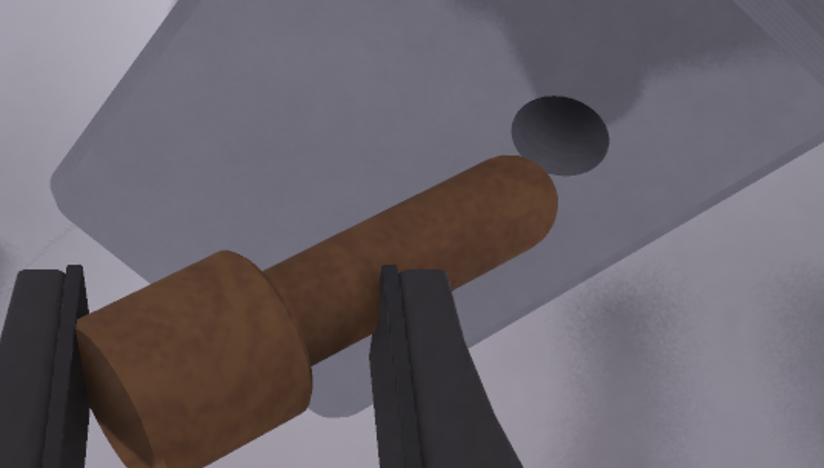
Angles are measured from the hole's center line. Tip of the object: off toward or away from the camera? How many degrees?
Toward, 4.8°

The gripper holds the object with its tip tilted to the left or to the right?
The tip is tilted to the right.

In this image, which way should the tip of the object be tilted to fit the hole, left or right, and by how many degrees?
Left, 31.8 degrees

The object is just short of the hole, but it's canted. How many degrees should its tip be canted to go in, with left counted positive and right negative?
+31.8°
